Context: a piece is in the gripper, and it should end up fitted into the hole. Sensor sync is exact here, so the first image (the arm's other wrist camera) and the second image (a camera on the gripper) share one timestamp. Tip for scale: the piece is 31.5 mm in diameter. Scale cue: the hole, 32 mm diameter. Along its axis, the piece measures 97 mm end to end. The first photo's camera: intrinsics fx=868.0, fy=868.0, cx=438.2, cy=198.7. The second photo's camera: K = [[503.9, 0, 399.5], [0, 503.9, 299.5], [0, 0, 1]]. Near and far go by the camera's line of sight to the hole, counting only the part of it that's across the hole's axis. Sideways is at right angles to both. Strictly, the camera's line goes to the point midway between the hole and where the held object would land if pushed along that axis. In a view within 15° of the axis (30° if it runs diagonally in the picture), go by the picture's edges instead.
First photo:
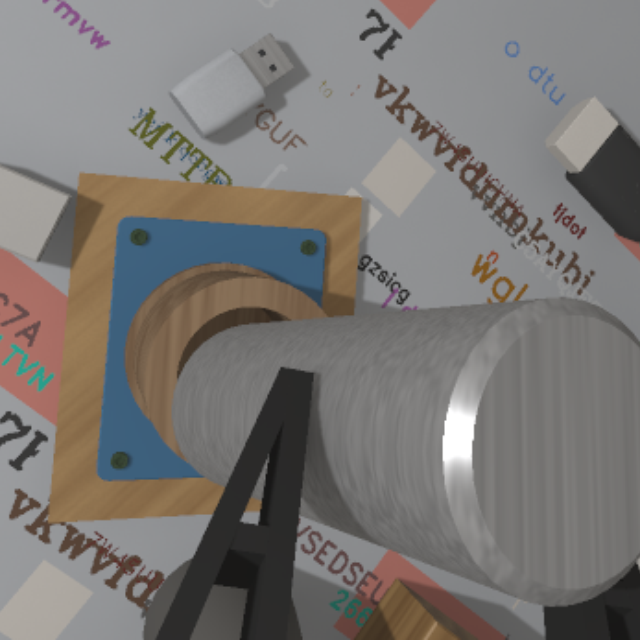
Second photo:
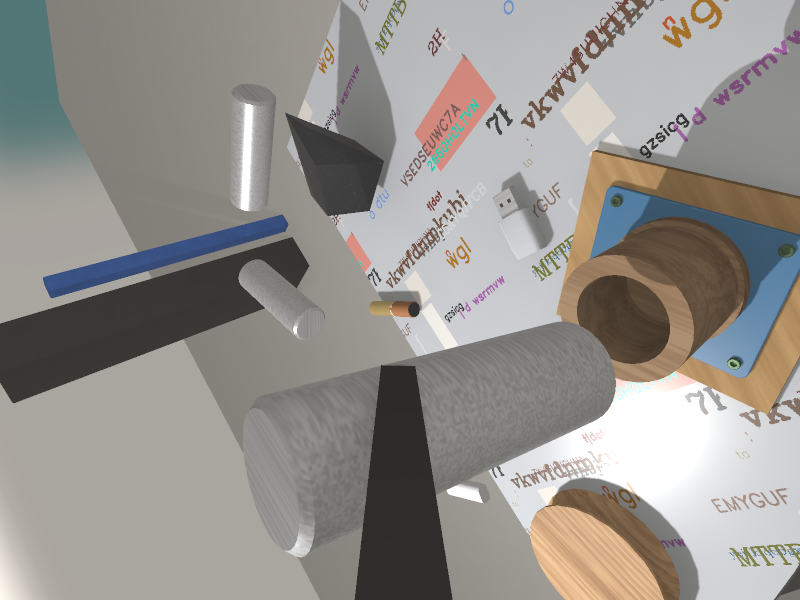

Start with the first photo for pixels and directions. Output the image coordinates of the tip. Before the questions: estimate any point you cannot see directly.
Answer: [249, 404]
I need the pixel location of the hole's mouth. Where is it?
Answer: [248, 376]
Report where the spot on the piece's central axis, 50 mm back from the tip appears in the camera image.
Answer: [367, 420]
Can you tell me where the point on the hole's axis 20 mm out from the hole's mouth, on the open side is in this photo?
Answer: [265, 390]
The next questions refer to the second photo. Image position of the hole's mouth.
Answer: [620, 320]
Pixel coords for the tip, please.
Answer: [571, 371]
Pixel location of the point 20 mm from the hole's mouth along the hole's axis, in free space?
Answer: [589, 342]
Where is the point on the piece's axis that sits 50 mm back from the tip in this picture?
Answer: [449, 413]
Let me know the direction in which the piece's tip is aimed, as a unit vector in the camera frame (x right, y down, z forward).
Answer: [0.80, -0.13, 0.58]
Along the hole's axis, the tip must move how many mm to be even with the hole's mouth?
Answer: 30.4 mm
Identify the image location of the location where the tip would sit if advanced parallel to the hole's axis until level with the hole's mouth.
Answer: [619, 334]
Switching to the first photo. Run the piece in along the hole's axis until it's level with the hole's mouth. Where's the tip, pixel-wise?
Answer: [224, 380]
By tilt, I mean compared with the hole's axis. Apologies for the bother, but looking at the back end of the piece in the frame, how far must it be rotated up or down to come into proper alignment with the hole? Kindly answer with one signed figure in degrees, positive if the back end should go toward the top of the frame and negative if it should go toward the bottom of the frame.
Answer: -7°
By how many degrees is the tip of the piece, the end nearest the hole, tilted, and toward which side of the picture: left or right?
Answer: 10° to the left
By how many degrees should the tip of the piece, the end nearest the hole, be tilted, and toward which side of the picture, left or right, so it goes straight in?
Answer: 10° to the right
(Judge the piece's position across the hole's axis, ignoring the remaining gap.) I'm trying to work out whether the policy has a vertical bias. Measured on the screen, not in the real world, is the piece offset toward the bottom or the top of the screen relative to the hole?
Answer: Bottom
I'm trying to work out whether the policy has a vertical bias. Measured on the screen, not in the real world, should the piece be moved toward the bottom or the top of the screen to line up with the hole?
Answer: Top
